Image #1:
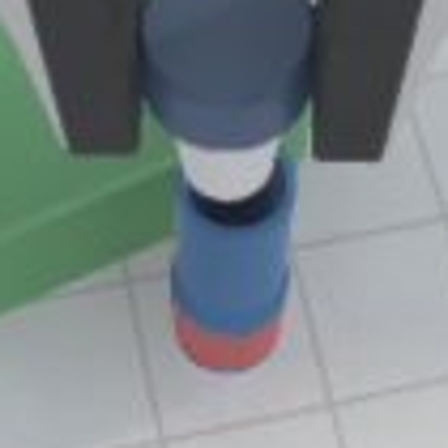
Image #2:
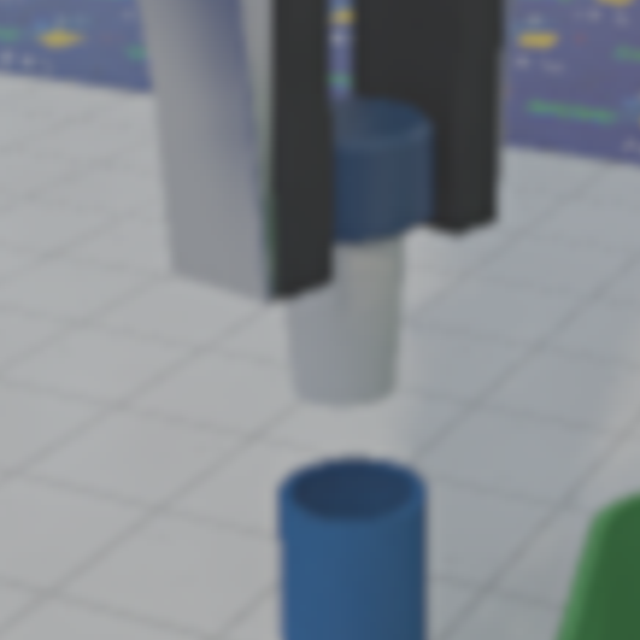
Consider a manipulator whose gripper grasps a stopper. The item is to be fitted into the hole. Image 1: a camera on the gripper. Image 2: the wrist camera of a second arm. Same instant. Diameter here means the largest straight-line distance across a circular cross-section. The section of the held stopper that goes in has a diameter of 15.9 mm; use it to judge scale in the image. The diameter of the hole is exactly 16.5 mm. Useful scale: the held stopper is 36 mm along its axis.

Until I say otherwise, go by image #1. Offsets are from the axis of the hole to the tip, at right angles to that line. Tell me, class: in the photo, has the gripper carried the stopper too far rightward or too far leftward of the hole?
It has carried it too far leftward.

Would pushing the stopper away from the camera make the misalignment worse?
No

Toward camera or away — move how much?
2.8 mm away from the camera.

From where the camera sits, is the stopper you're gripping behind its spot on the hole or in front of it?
In front
